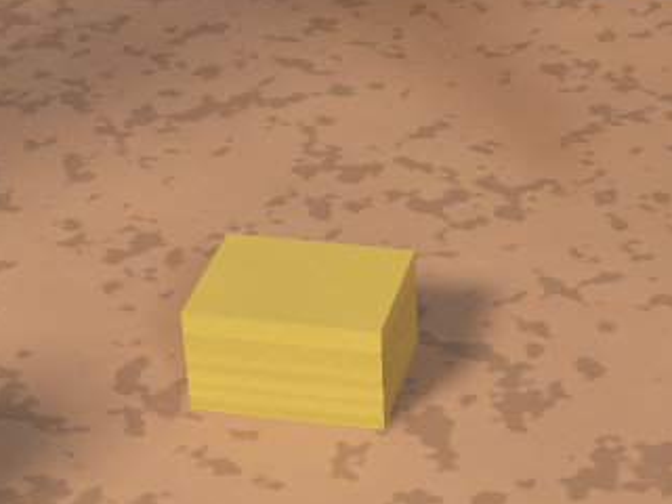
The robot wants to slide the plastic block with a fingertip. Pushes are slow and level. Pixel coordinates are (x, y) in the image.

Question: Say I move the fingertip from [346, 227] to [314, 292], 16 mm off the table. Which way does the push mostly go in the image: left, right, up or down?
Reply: down

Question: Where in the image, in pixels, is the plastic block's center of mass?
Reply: [303, 328]

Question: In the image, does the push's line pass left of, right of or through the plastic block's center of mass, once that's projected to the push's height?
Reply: Through it

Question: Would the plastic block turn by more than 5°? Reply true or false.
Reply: false
